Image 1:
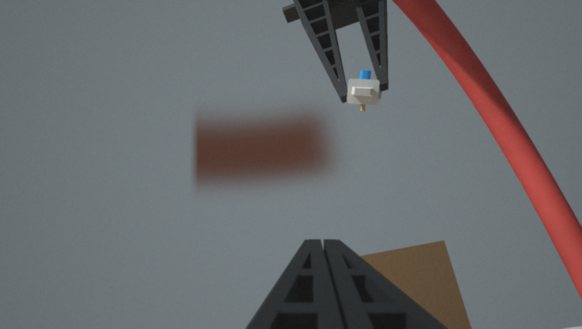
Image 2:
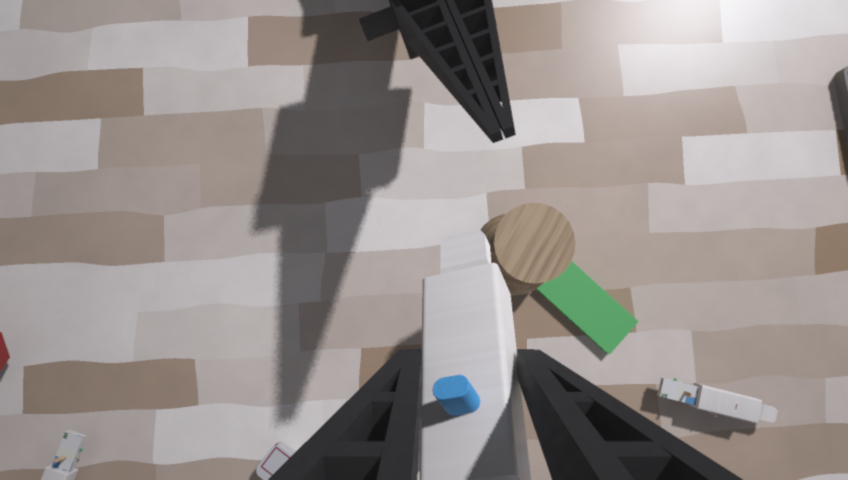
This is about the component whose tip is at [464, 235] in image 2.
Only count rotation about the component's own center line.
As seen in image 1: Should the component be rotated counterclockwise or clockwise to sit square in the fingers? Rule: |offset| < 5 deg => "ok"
Counterclockwise
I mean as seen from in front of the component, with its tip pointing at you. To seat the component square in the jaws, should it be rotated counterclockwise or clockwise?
Counterclockwise
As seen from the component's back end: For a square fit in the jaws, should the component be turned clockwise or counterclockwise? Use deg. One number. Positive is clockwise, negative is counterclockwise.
19.9
